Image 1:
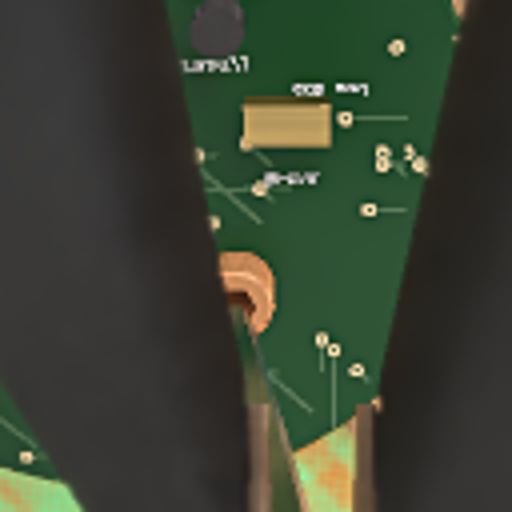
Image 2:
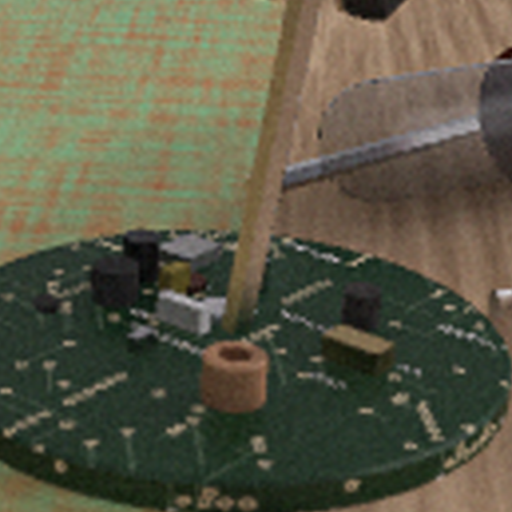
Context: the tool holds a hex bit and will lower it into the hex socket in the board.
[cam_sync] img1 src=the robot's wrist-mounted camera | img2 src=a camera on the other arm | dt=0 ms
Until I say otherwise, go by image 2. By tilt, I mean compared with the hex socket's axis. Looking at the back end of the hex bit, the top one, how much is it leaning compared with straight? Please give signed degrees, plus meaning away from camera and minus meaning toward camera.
-6°

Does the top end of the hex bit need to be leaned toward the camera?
No

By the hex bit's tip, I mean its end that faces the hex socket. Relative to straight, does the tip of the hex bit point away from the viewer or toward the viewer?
away

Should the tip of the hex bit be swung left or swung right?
It should be swung right.

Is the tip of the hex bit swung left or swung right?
It's swung left.

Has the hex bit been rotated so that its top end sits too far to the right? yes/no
yes
